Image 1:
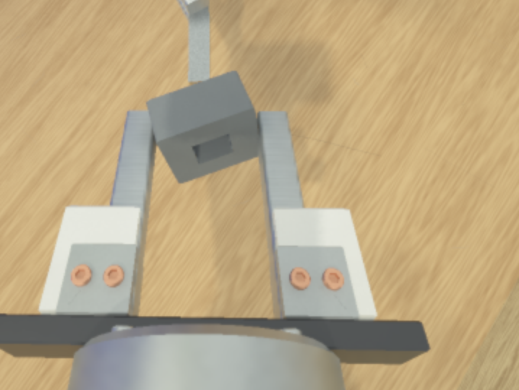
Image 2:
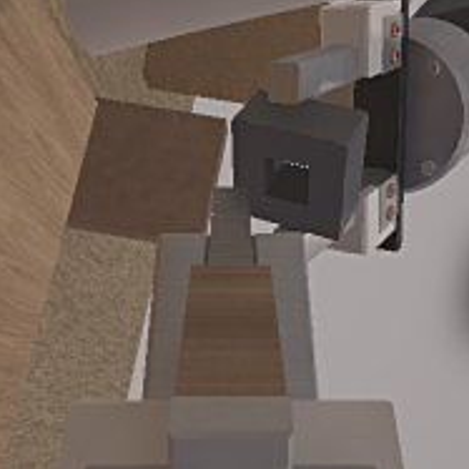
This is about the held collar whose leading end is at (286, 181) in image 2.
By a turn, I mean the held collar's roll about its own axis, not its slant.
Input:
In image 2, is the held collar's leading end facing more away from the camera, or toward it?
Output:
toward
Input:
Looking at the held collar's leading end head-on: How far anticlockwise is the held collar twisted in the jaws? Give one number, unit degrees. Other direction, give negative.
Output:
-10
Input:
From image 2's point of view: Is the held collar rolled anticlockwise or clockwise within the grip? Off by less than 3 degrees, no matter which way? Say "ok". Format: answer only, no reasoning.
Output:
clockwise
